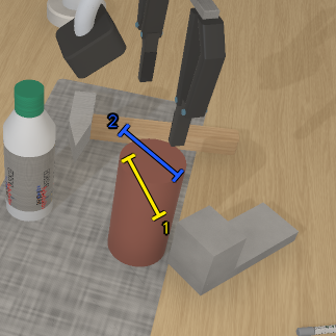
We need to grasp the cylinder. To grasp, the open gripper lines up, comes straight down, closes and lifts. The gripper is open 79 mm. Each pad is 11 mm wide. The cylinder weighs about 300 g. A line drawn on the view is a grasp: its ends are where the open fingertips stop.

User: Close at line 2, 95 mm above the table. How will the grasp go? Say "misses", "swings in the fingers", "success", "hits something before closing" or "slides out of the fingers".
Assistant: hits something before closing
